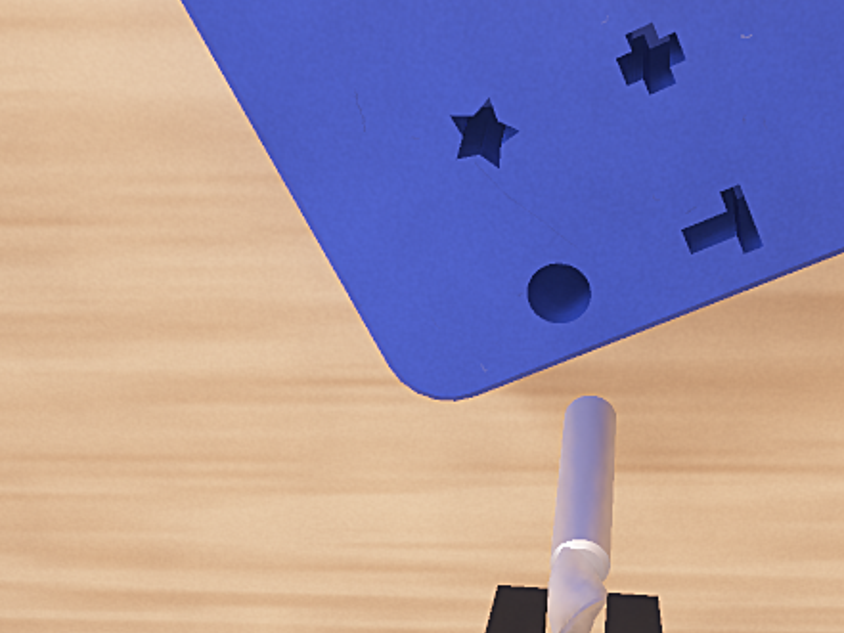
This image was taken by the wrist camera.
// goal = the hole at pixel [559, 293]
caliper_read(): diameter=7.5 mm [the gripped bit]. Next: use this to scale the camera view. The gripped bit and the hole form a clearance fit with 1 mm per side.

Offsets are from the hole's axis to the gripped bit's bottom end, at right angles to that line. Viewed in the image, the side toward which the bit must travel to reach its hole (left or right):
Left
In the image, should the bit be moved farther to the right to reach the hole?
No
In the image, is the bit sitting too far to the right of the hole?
Yes
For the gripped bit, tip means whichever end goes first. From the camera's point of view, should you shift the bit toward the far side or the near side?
The near side
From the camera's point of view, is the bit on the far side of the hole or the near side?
The far side
